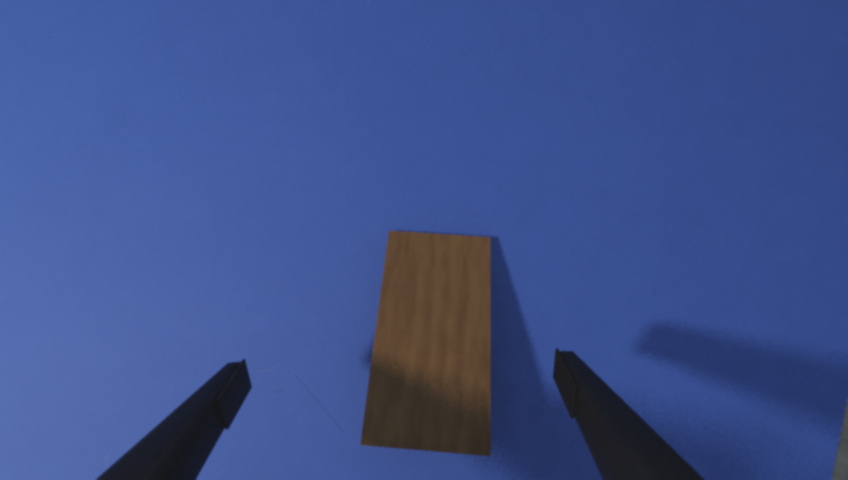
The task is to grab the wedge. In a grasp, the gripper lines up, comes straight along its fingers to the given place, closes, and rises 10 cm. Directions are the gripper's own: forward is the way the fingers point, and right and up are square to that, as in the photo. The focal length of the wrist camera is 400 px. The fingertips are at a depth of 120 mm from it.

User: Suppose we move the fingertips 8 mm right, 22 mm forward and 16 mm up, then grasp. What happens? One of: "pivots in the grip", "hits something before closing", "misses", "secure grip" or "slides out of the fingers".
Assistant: misses

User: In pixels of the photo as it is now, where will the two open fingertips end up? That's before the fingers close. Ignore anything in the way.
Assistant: (288, 289) and (561, 279)

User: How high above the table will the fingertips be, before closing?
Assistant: 24 mm

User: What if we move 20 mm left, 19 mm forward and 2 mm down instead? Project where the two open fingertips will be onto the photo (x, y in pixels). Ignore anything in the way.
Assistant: (215, 343) and (479, 334)
